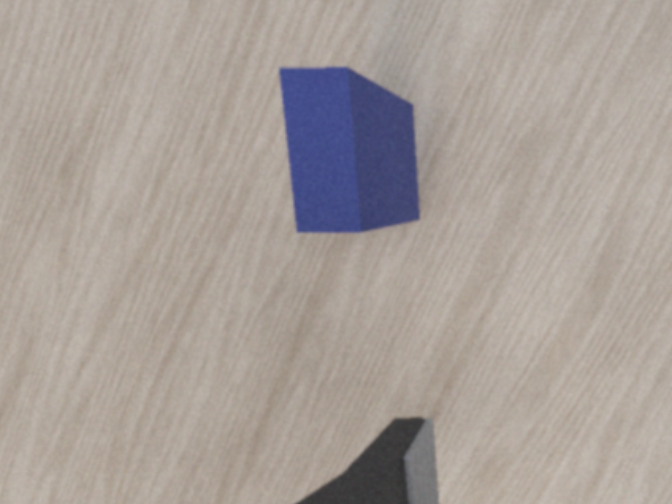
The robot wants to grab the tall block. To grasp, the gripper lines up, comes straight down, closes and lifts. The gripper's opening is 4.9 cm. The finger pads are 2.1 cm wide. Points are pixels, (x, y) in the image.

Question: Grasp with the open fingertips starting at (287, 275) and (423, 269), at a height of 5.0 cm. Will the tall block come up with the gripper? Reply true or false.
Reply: false
